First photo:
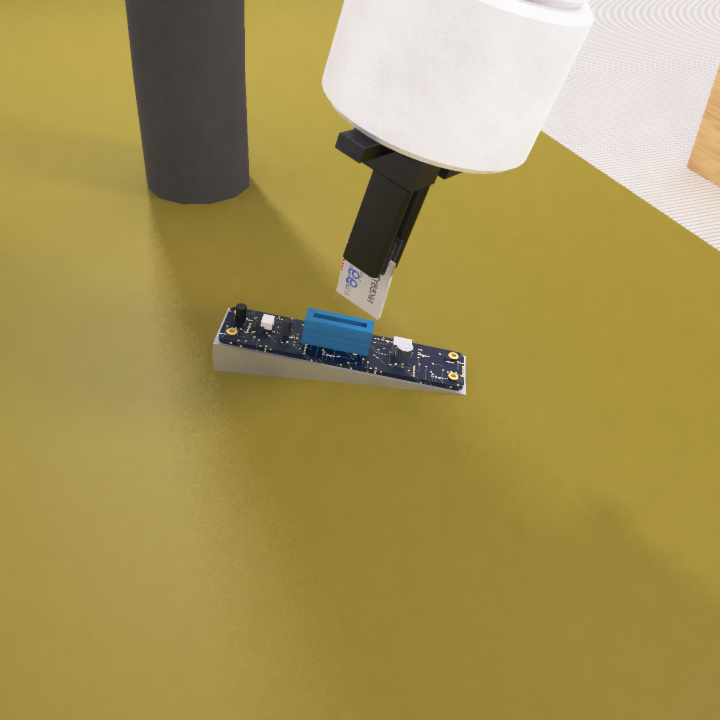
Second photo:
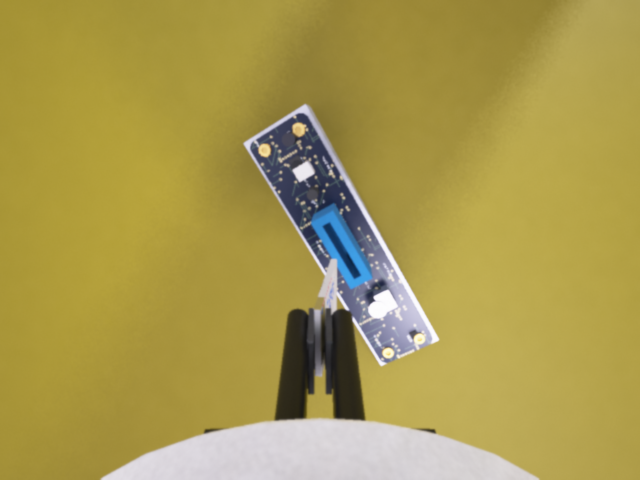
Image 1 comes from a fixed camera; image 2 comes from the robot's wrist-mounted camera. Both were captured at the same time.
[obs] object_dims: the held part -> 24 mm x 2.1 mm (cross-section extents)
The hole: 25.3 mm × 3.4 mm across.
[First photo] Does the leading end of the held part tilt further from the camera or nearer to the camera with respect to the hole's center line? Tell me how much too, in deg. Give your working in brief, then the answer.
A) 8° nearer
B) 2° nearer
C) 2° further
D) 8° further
If it were straight, the held part would be seen about 56° from end-on
It's seen about 48° from end-on
Its rear end leans 56 - 48 = 8° nearer to the camera, so its leading end points further from the camera
Answer: D
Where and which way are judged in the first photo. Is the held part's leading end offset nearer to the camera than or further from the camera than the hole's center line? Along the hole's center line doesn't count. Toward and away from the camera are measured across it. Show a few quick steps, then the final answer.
The first photo: leading end at (357, 304), hole at (340, 320)
The second photo: leading end at (334, 288), hole at (342, 251)
Let g be the gap along the axis, d the offset away from the first photo's camera, and s the offset to the right in the first photo
s ≈ 6.5 mm
In the first photo it looks 8.4 mm out along the axis: 0.81 g + 0.58 d - 0.01 s = 8.4
In the second photo it looks -2.3 mm across the axis (right is positive): 0.85 d + 0.53 s = -2.3
Solving: g = 15.3 mm, d = -6.8 mm
Answer: nearer
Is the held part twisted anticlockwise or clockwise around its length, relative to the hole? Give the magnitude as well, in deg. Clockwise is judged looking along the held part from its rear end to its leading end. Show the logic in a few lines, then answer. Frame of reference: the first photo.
Across its leading end, its midline runs from (337, 290) to (378, 319)
Matched to the hole, that would run from (331, 298) to (384, 310)
So it's rolled about 31° clockwise
Answer: clockwise, 31°
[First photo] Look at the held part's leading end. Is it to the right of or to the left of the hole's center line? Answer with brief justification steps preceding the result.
Leading end at (357, 304), hole at (340, 320)
Gap along the axis ≈ 15.2 mm
Pushed straight in, it lands at (352, 331)
Its miss has a component of 14.1 px to the right
Scale that way ≈ 2.17 px/mm
Offset = 14.1 / 2.17 = 6.5 mm
Answer: right
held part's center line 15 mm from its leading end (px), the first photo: (364, 279)
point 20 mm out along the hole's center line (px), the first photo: (347, 284)
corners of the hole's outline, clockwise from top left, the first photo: (314, 312), (367, 323), (366, 327), (312, 316)
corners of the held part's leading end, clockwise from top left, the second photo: (331, 258), (337, 259), (336, 316), (331, 316)
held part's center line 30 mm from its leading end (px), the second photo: (319, 340)
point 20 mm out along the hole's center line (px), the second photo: (341, 270)
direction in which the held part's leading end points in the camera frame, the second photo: [0.18, -0.40, 0.90]
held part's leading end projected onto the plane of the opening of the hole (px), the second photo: (335, 272)
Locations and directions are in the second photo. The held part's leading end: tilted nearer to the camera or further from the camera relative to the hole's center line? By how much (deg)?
nearer, 6°
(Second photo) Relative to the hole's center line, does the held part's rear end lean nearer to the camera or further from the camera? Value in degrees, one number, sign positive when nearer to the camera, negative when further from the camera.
-6
